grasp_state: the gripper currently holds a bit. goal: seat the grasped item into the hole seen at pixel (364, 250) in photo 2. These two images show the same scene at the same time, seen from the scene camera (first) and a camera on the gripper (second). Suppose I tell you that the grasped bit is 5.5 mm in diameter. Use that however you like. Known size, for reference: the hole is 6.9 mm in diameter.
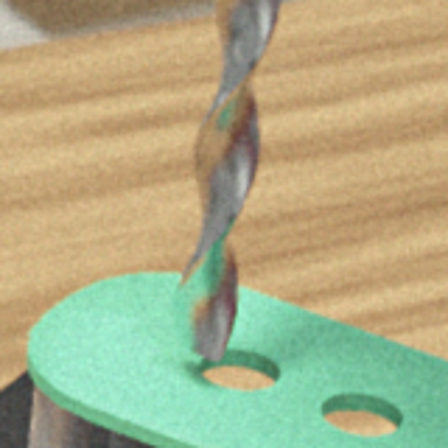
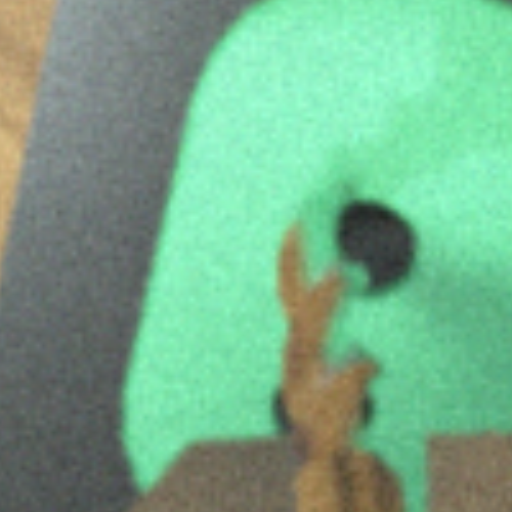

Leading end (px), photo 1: x=199, y=346
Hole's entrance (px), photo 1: x=240, y=369
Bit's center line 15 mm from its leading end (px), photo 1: x=221, y=182
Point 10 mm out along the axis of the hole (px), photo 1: x=253, y=264
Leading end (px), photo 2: x=315, y=221
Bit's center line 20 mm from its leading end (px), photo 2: x=329, y=344
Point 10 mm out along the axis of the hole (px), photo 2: x=366, y=308
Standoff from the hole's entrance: 3.0 mm
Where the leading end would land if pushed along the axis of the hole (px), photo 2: x=316, y=205
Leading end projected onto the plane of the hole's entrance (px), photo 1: x=195, y=378

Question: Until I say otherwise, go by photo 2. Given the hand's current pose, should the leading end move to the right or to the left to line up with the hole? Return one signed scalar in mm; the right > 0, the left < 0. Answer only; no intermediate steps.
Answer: 3.1

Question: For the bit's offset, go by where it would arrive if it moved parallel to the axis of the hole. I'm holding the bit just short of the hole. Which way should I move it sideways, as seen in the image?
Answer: Right.

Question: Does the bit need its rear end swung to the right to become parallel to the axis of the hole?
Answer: No

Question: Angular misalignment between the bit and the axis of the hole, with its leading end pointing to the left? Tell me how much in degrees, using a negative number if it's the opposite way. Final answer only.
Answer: 3

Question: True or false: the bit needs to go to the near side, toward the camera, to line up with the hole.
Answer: False

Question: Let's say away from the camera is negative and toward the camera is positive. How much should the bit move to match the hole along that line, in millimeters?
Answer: -3.1 mm
